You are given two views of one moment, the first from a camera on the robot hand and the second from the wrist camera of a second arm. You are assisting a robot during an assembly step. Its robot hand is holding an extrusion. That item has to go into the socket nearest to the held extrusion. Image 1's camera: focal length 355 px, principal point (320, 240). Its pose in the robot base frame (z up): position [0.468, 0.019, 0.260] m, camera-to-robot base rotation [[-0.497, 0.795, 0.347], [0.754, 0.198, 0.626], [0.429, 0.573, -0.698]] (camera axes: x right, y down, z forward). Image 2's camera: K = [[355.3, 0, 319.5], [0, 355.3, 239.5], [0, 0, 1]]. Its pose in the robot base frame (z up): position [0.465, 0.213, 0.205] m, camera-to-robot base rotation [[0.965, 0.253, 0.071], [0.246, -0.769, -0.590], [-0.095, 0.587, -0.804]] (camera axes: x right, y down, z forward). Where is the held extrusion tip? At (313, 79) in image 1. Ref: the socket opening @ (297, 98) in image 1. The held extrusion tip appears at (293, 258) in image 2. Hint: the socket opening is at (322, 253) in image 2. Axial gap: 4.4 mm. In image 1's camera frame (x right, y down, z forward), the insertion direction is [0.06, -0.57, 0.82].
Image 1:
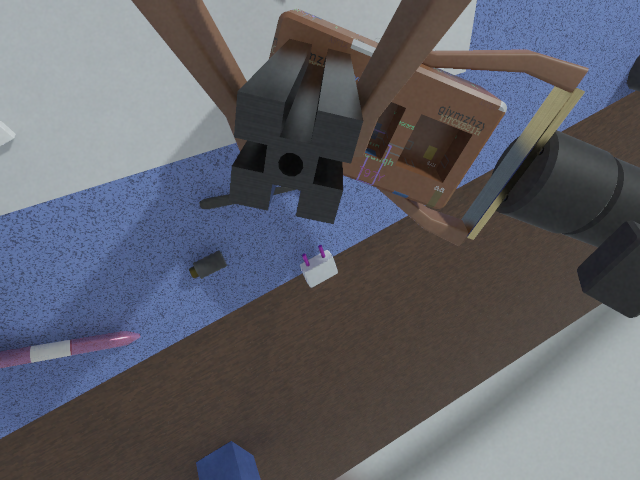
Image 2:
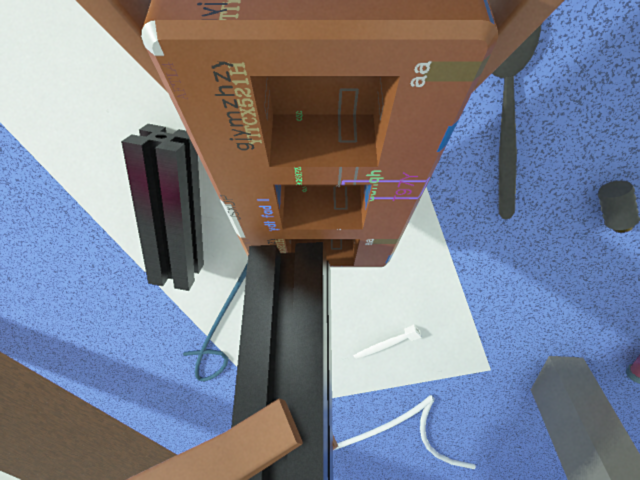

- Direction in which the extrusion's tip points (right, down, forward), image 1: [0.04, -0.58, 0.82]
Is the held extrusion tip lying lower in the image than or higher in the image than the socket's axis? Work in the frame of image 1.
Higher
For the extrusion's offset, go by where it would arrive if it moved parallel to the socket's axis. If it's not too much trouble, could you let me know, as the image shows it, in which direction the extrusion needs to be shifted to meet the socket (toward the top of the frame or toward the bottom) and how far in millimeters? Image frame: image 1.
Toward the bottom of the frame, 10 mm
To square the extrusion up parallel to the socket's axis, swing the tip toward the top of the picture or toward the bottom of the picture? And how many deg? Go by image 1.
0°
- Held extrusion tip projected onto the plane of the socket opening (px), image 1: (314, 77)
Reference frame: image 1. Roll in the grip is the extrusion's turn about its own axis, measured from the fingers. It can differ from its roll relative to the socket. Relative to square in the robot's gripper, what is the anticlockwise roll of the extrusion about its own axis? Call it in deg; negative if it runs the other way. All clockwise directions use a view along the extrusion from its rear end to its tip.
-11
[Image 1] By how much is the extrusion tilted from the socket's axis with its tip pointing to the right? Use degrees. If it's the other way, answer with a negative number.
-1
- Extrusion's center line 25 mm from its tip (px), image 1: (310, 90)
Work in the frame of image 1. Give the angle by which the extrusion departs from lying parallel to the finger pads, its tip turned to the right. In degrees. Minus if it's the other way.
5
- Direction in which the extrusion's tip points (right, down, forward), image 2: [0.00, -0.90, 0.44]
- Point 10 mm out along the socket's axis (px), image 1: (295, 103)
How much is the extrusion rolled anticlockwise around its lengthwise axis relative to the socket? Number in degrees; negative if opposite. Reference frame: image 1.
7
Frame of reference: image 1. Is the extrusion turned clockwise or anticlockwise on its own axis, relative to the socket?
Anticlockwise
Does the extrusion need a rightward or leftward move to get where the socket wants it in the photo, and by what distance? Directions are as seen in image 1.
Leftward, 9 mm
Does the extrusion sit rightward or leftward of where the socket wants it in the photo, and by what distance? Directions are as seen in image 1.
Rightward, 9 mm
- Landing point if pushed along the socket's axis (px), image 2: (293, 249)
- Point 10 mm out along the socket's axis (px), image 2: (322, 274)
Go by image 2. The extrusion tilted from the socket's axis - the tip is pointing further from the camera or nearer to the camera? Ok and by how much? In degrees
1° further
